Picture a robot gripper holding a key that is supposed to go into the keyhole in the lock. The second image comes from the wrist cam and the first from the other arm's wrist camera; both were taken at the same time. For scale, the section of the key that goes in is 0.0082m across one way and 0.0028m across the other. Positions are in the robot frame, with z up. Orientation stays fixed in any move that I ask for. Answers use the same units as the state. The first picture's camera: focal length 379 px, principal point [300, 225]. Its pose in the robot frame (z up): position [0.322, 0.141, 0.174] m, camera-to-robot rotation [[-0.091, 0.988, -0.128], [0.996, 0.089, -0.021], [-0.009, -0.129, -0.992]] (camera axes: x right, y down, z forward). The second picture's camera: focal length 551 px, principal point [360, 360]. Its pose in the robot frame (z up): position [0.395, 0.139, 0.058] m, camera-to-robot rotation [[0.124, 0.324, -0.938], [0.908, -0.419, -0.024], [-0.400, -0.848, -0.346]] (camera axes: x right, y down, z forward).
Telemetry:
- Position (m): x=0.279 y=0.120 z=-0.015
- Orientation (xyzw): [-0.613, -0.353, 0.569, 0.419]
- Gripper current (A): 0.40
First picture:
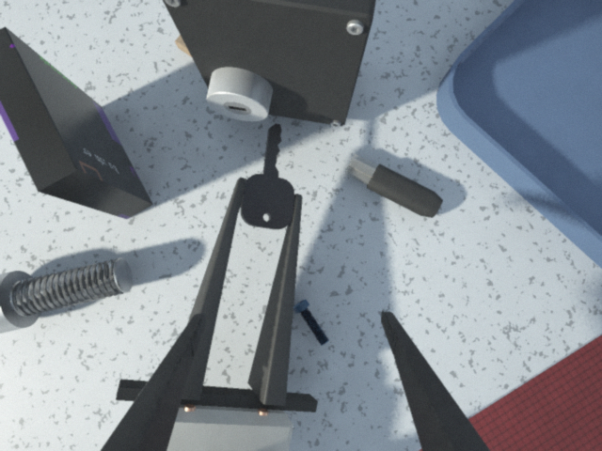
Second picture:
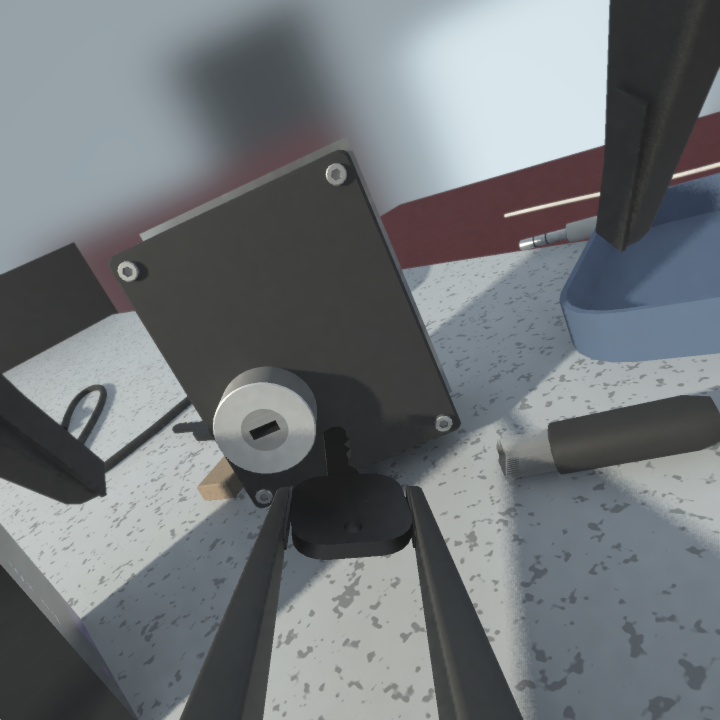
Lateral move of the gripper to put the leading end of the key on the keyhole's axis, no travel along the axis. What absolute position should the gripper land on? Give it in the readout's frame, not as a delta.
x=0.277 y=0.100 z=-0.006
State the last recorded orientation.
[-0.613, -0.353, 0.569, 0.419]
